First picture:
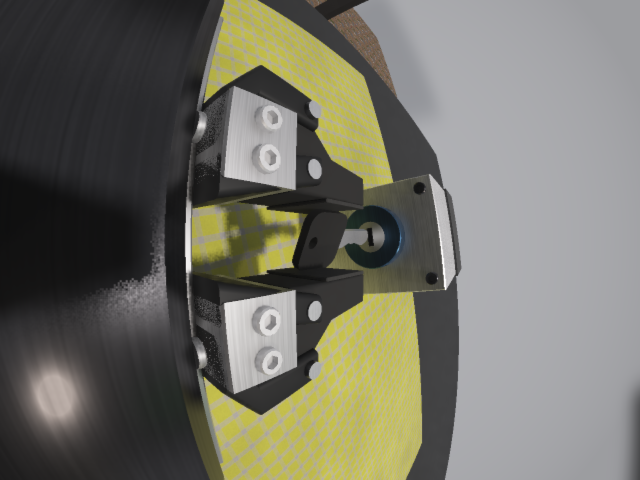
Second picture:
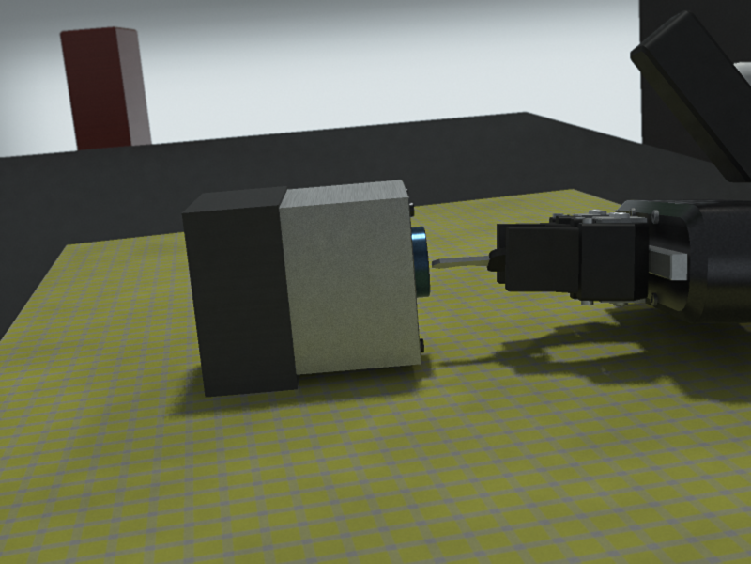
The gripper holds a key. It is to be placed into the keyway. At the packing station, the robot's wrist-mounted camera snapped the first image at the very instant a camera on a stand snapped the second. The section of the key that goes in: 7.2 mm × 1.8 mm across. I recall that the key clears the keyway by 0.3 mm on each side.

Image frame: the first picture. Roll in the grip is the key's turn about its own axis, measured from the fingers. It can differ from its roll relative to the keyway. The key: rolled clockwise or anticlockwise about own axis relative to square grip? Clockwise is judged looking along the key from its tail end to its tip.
clockwise
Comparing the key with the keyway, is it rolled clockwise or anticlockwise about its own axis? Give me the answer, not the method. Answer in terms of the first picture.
clockwise
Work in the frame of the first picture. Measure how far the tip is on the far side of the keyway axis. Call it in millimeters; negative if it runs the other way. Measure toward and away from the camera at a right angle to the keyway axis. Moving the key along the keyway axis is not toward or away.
+1.4
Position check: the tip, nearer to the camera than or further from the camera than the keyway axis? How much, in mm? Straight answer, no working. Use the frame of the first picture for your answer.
further, 1.4 mm
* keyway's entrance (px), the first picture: (370, 237)
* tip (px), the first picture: (365, 237)
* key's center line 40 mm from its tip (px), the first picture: (306, 241)
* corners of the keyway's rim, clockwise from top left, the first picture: (366, 228), (371, 227), (374, 245), (368, 246)
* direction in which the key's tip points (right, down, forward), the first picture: [0.59, -0.04, 0.81]
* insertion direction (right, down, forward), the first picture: [0.57, -0.02, 0.82]
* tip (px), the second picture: (431, 264)
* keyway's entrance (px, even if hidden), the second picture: (426, 261)
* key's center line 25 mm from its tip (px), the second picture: (495, 260)
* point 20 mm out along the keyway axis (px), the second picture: (477, 257)
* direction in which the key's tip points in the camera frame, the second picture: [-1.00, 0.07, -0.02]
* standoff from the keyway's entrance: 1.9 mm
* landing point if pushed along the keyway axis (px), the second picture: (426, 265)
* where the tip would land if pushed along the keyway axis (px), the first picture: (367, 237)
